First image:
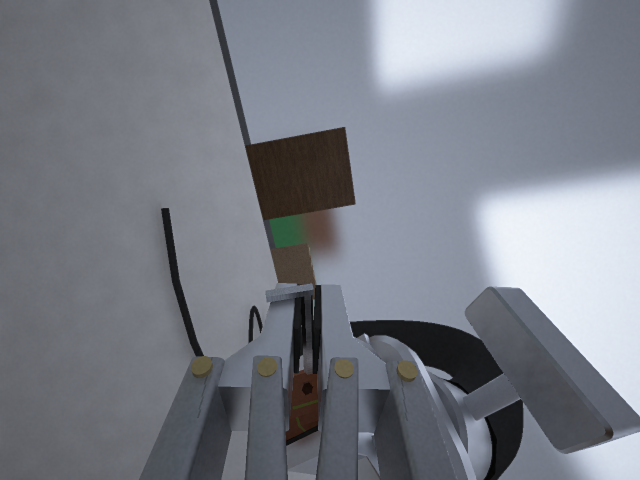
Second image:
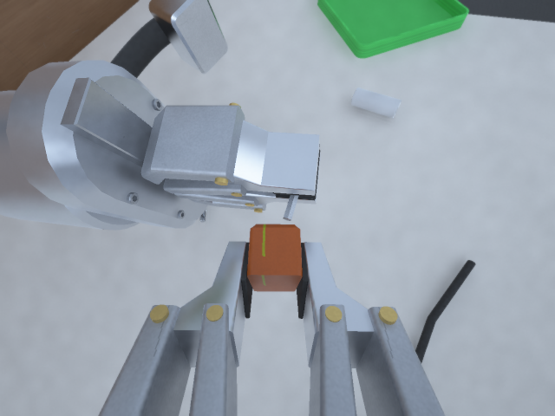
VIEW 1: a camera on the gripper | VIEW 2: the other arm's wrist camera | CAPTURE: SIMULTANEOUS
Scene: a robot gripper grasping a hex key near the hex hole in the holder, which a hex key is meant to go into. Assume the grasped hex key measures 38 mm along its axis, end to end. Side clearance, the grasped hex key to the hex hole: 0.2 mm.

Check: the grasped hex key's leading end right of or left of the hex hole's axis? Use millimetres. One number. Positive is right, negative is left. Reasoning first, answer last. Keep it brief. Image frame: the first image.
Tip at [309, 370], hex hole at [307, 388]
Gap along the axis ≈ 5.5 mm
Pushed straight in, it lands at [312, 376]
Its miss has a component of 5.1 px right
Scale that way ≈ 2.56 px/mm
Offset = 5.1 / 2.56 = 2.0 mm
Final answer: 2.0
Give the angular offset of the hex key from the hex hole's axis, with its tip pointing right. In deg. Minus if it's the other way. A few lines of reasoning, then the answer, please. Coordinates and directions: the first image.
Tip at [309, 370]
30 mm back along its center line: [306, 305]
If it were straight, that would be at [286, 332]
The difference has a component of 17.0 px right
At about 3.11 px/mm, that's 17.0 / 3.11 = 5.5 mm
Its back end leans asin(5.5 / 30) = 11° that way, so its tip points left
Final answer: -11
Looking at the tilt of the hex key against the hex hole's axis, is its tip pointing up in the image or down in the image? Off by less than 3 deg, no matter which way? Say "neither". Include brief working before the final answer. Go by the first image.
Tip at [309, 370]
30 mm back along its center line: [306, 305]
If it were straight, that would be at [286, 332]
The difference has a component of 28.8 px up in the image
At about 2.89 px/mm, that's 28.8 / 2.89 = 10.0 mm
Its back end leans asin(10.0 / 30) = 19° that way, so its tip points down in the image
Final answer: Down
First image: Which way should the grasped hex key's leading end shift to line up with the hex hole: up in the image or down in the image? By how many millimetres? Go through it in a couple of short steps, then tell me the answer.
Tip at [309, 370], hex hole at [307, 388]
Gap along the axis ≈ 5.5 mm
Pushed straight in, it lands at [312, 376]
Its miss has a component of 11.6 px up in the image
Scale that way ≈ 2.8 px/mm
Offset = 11.6 / 2.8 = 4.1 mm
Final answer: 4.1 mm down
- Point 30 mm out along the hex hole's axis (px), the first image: [283, 354]
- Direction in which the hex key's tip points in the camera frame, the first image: [0.01, 0.91, 0.42]
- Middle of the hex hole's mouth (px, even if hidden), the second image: [278, 234]
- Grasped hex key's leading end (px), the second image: [287, 219]
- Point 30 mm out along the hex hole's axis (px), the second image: [278, 175]
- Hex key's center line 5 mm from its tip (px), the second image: [290, 208]
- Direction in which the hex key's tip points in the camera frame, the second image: [-0.30, 0.93, -0.22]
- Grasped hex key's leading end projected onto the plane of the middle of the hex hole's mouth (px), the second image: [287, 232]
